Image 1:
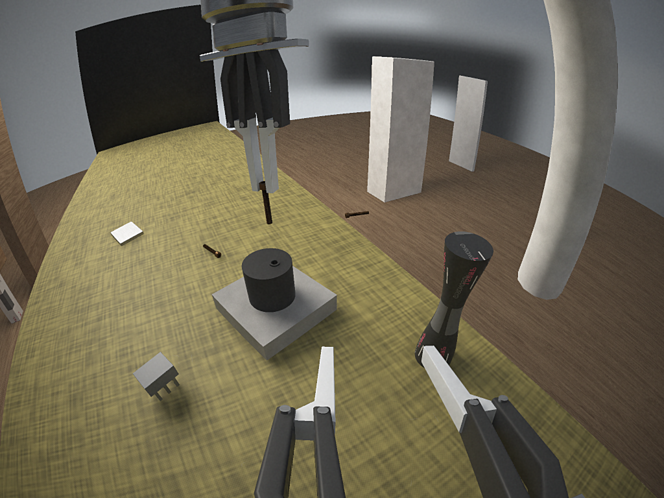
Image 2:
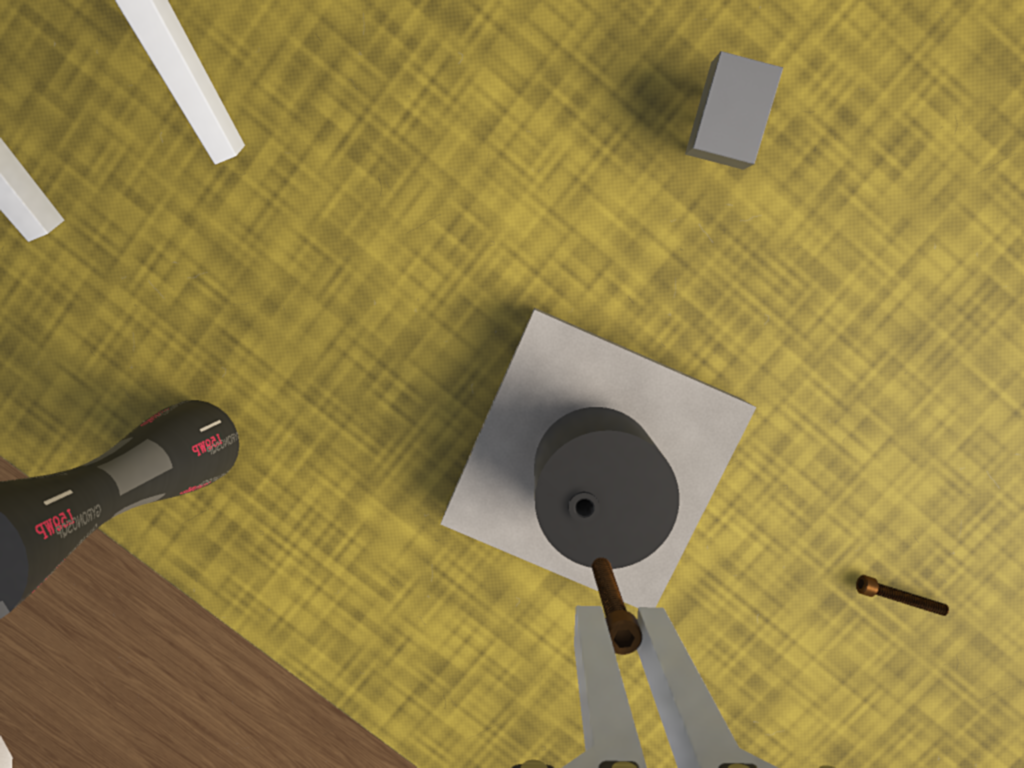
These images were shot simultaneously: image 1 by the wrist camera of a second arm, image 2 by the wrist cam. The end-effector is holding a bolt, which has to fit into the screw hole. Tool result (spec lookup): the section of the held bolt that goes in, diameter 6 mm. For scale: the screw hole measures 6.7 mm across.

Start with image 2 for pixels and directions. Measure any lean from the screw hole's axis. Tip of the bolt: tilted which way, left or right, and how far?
2° to the left
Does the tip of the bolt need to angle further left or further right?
Further right
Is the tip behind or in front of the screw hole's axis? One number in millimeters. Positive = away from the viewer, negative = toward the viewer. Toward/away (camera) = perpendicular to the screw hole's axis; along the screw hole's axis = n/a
3
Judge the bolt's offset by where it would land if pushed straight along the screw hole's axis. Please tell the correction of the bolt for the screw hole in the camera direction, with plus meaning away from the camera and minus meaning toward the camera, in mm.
-3 mm
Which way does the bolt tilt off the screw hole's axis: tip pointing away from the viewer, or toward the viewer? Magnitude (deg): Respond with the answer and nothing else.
1° toward
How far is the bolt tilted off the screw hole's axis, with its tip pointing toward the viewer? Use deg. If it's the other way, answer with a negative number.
1
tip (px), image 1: [269, 223]
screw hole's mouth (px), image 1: [274, 262]
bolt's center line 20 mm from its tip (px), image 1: [266, 204]
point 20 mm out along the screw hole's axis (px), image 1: [272, 246]
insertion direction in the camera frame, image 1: [0.00, 0.82, 0.57]
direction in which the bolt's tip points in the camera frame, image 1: [0.03, 0.83, 0.56]
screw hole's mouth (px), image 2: [584, 507]
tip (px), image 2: [600, 565]
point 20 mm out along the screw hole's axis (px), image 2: [588, 527]
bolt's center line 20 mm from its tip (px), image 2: [610, 596]
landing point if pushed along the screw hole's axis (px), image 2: [588, 515]
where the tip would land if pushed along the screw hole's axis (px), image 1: [274, 260]
